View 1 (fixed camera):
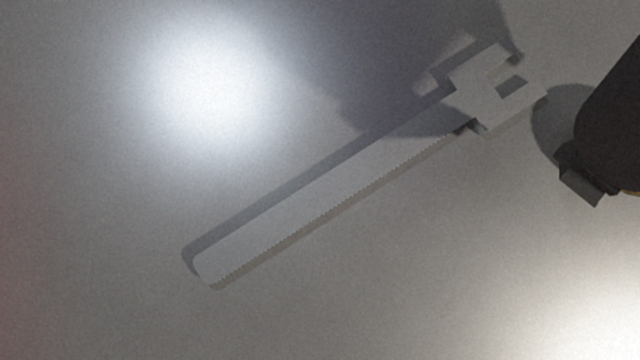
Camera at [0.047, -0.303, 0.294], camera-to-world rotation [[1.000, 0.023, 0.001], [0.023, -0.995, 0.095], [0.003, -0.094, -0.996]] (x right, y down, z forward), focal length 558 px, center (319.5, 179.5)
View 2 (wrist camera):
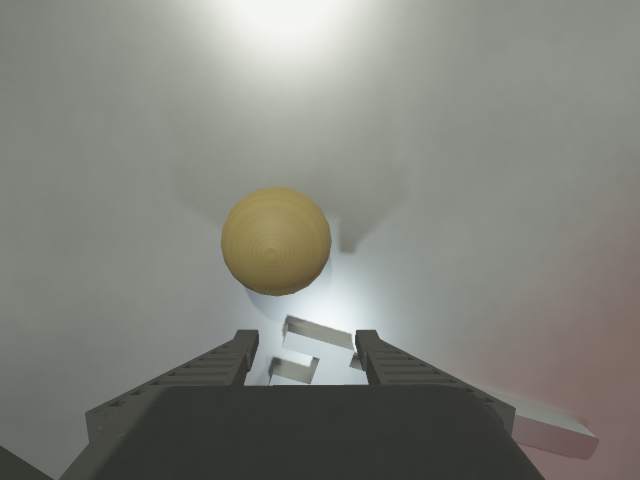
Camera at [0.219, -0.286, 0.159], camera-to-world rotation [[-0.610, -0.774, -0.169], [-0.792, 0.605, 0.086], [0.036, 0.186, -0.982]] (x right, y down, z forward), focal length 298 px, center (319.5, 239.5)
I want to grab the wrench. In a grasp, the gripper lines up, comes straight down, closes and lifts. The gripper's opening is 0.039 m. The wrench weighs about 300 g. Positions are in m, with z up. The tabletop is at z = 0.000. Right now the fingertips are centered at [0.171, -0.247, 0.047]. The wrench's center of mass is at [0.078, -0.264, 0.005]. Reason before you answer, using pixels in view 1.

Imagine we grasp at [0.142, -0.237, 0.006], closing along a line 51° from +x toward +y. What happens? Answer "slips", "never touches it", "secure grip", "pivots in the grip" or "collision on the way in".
Open fingertips: [480, 138] and [525, 82]
Their height above the table: 0.006 m
Way in: a finger hits the wrench at [532, 83].
Answer: collision on the way in
